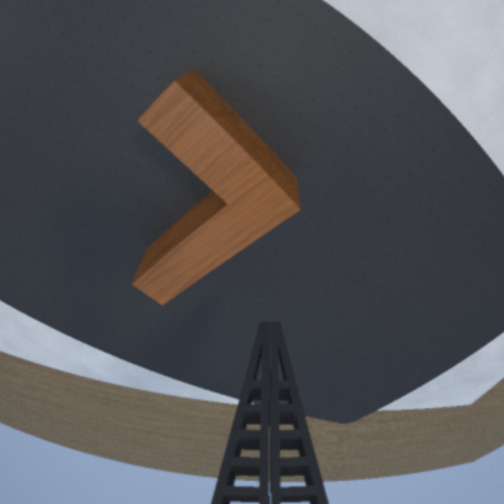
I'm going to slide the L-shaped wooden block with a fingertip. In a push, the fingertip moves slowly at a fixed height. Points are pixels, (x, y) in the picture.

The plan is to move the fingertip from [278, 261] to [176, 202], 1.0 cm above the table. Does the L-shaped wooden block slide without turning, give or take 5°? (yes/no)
no
